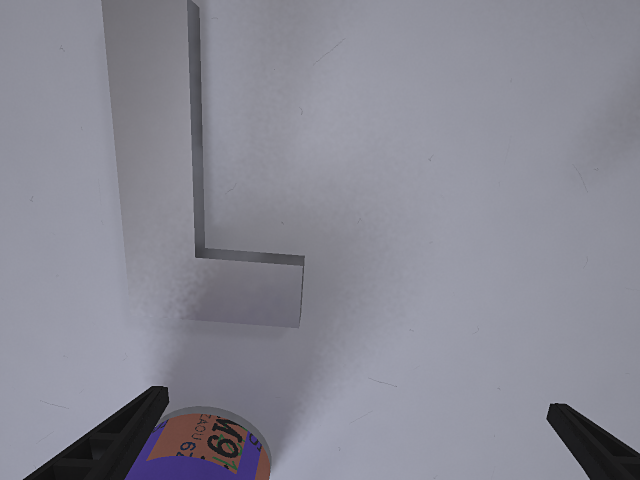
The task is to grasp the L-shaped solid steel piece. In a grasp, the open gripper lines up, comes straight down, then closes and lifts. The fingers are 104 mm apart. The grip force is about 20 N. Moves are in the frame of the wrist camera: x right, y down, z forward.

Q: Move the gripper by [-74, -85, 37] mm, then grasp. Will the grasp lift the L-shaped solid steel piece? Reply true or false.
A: true
